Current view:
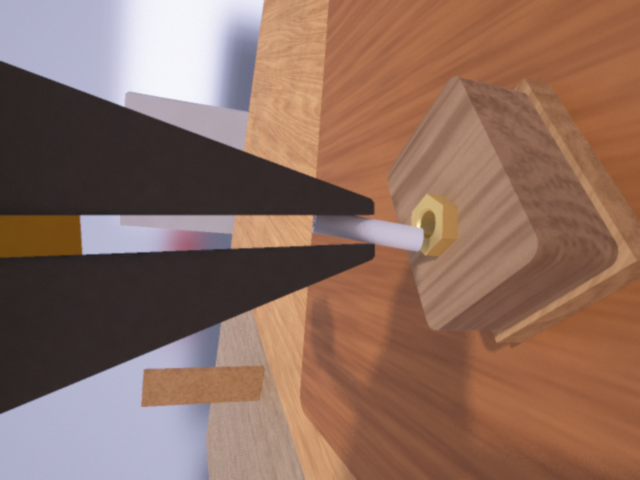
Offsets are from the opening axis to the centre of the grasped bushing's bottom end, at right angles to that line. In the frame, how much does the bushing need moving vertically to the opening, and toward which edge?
4.7 mm, toward the top edge
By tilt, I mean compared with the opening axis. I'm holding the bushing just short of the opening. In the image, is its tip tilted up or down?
Down
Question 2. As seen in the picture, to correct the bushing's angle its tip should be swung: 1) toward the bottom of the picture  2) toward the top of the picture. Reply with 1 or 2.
2
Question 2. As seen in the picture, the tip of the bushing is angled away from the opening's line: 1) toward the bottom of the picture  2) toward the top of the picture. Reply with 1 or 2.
1
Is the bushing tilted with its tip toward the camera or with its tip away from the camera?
It's tilted 14.8° with its tip toward the camera.
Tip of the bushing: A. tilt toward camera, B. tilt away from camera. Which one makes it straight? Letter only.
B
